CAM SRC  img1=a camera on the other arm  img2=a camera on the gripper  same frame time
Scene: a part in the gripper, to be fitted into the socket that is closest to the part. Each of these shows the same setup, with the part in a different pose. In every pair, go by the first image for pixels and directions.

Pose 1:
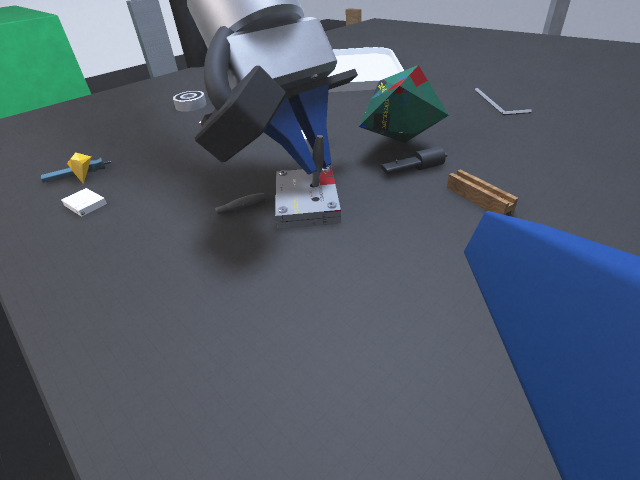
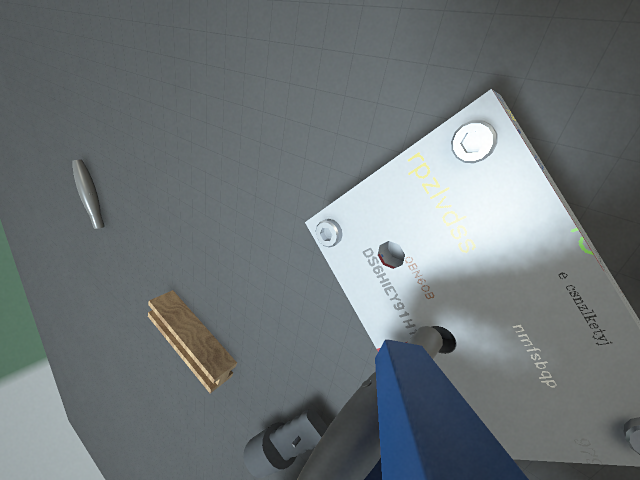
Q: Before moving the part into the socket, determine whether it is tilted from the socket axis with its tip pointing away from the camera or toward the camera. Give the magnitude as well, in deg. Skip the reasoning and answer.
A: toward, 1 degree
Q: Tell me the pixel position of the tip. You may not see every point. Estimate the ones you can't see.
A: (315,185)
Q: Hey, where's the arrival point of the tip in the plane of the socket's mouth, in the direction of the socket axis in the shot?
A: (315,185)
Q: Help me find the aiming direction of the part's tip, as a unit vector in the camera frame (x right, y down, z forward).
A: [-0.09, 0.80, 0.60]

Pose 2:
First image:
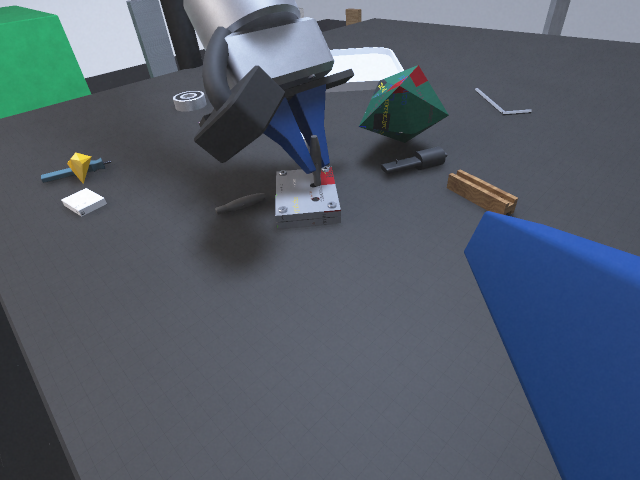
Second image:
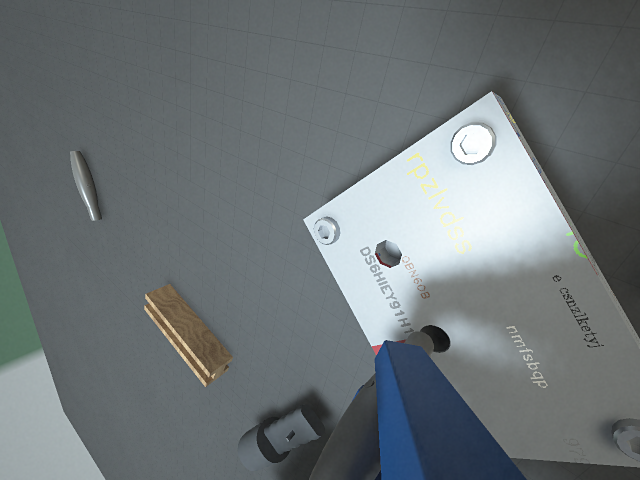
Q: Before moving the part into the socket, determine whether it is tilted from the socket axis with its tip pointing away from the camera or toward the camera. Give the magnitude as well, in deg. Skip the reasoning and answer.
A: 0 degrees
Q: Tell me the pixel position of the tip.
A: (317,184)
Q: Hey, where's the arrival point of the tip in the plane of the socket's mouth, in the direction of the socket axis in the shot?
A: (317,184)
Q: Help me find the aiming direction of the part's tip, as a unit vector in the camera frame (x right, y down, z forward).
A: [0.06, 0.78, 0.63]
